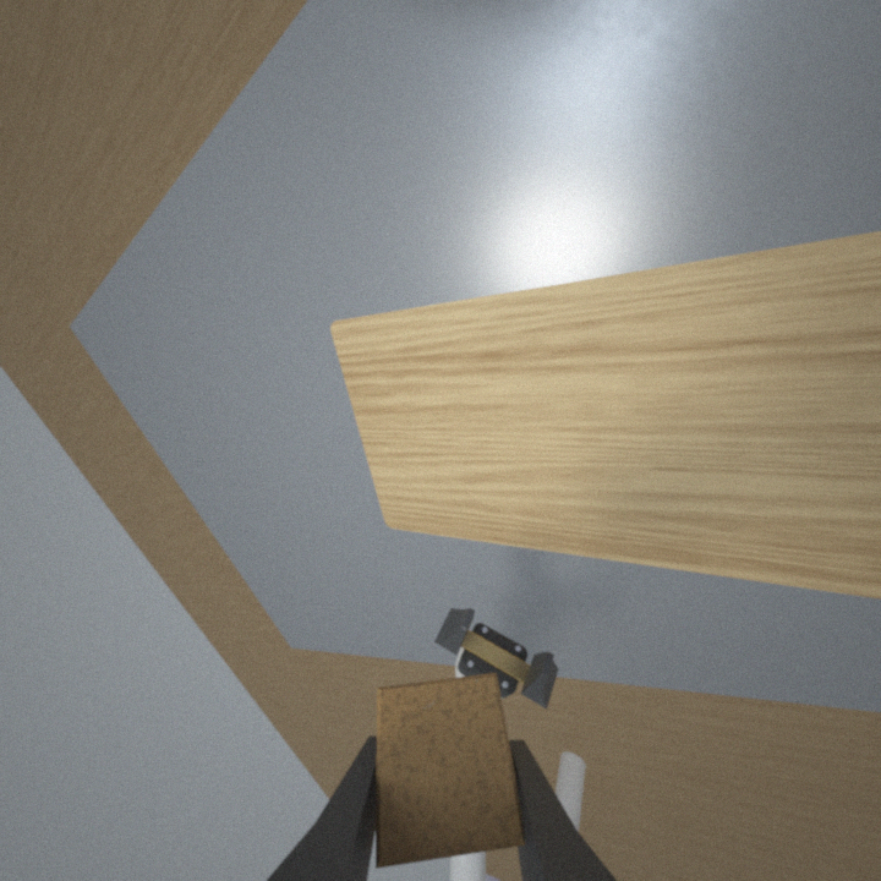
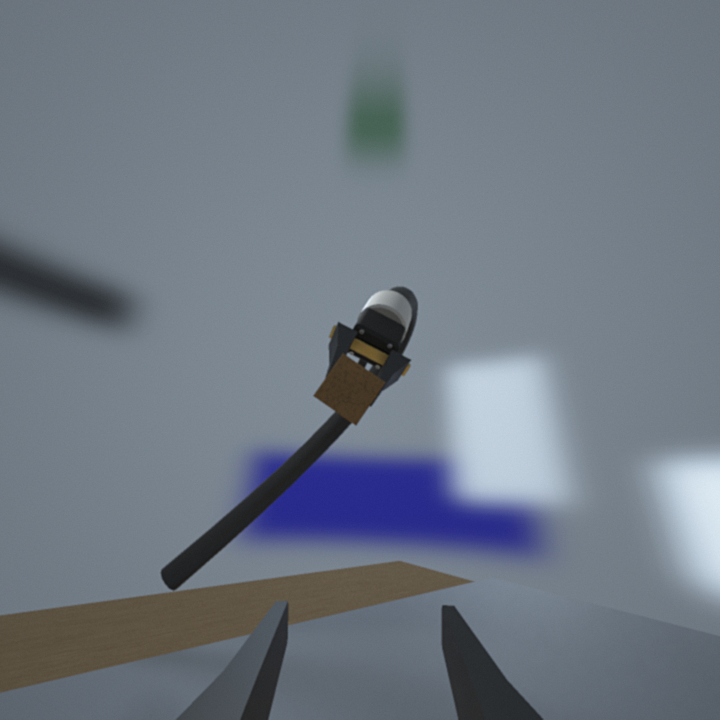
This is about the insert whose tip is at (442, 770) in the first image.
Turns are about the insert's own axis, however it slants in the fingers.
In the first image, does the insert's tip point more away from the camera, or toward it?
away
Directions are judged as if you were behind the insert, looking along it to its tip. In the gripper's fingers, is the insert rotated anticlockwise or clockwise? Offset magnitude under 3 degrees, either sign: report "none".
anticlockwise
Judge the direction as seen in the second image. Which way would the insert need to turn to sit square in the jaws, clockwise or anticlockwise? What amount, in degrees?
anticlockwise, 7 degrees
